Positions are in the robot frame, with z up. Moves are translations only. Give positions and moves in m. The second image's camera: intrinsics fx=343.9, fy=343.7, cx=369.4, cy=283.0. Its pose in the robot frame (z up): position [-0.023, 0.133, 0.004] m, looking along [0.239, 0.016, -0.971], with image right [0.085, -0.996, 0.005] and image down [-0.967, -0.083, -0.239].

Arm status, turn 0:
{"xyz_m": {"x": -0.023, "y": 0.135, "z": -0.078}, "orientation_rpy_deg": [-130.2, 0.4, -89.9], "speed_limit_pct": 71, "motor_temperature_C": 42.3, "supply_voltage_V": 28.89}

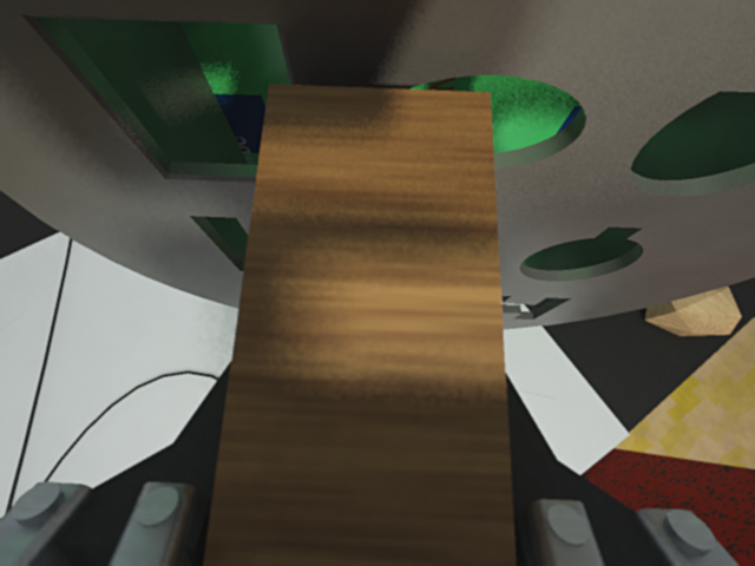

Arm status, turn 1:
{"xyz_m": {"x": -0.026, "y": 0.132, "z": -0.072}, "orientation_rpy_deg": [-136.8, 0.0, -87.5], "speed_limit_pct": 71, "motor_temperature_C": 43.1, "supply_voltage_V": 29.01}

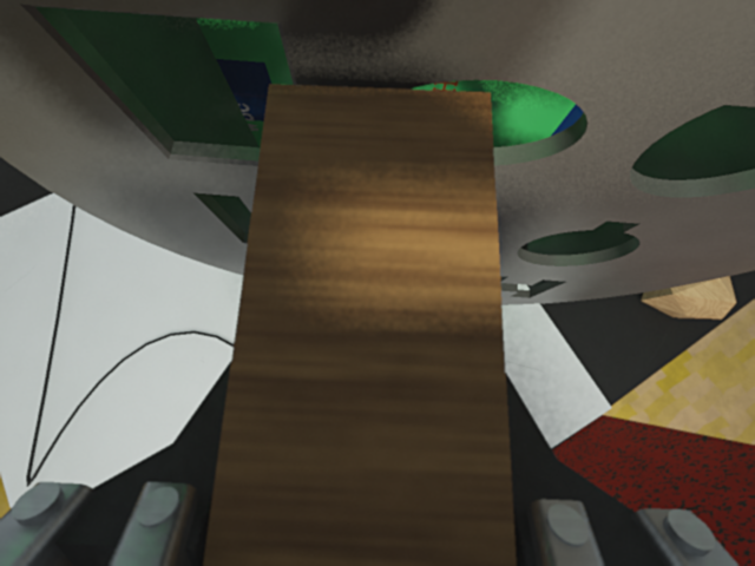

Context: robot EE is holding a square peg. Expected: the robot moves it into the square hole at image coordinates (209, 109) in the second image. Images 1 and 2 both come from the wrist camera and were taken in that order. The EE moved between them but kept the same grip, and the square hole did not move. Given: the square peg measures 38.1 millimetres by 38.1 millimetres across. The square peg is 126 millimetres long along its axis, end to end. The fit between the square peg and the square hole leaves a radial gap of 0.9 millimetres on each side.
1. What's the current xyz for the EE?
{"x": -0.026, "y": 0.132, "z": -0.072}

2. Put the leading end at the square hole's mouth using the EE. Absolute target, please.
{"x": -0.022, "y": 0.169, "z": -0.067}

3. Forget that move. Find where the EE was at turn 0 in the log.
{"x": -0.023, "y": 0.135, "z": -0.078}
